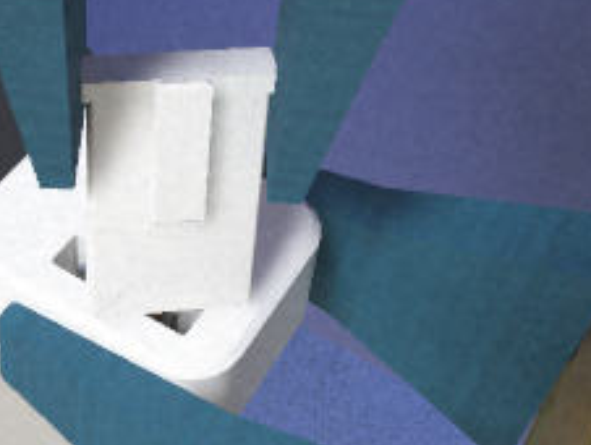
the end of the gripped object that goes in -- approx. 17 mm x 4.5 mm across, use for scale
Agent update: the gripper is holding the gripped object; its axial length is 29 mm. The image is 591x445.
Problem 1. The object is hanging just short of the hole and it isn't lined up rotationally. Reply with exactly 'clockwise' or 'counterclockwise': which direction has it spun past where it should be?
counterclockwise
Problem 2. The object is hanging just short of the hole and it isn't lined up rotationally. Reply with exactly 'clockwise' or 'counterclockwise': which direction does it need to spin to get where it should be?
clockwise
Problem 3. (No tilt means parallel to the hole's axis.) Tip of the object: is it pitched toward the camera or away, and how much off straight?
Toward, 13°
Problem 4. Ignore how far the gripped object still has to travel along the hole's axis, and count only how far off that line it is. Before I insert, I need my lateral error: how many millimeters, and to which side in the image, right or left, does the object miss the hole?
4.3 mm, right
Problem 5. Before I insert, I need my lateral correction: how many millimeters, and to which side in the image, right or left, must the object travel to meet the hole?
4.3 mm, left
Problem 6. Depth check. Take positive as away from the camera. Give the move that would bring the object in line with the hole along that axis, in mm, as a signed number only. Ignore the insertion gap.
+2.5
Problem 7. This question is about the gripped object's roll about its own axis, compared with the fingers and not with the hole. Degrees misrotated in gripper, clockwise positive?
-12°
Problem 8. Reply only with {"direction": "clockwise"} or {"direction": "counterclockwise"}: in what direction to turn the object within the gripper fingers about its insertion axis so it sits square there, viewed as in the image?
{"direction": "clockwise"}
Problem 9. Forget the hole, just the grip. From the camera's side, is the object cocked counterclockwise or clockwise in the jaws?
counterclockwise
